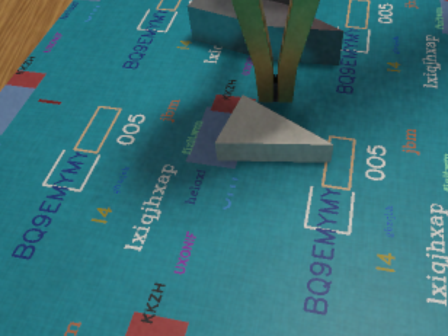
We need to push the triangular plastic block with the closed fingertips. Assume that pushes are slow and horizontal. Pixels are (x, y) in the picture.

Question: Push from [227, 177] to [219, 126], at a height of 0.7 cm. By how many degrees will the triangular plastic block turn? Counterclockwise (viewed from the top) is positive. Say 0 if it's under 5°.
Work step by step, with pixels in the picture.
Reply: In the picture, it goes mostly up.
The center of mass is at [263, 135].
The push's line passes left of the center of mass.
Pushing up, left of the center of mass, turns it clockwise.
Answer: -43
